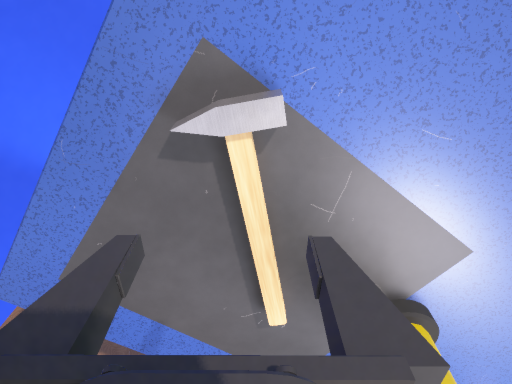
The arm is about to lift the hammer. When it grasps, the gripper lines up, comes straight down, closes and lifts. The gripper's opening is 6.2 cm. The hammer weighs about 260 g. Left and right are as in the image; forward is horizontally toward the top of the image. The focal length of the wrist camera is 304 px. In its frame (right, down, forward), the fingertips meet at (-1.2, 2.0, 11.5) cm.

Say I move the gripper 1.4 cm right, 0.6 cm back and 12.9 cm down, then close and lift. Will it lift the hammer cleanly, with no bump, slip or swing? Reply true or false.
true
